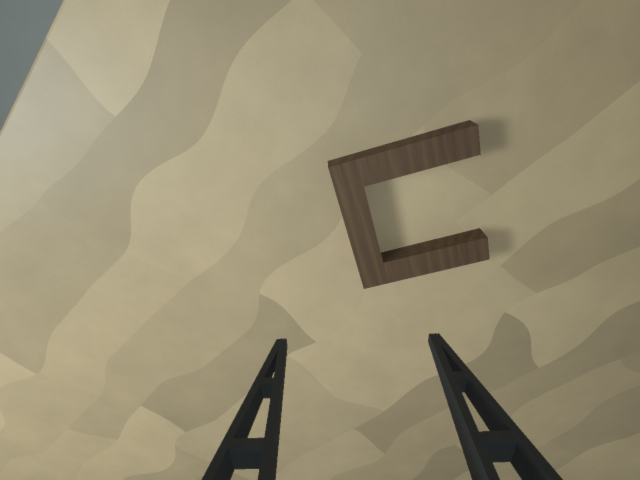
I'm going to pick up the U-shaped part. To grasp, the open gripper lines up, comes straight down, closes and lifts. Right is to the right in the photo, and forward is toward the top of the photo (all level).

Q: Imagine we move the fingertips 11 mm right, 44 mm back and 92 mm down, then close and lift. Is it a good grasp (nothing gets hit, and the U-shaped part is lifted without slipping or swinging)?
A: No

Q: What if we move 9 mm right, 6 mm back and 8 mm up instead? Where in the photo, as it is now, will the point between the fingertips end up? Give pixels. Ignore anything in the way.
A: (380, 365)

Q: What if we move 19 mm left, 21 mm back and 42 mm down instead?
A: (313, 312)
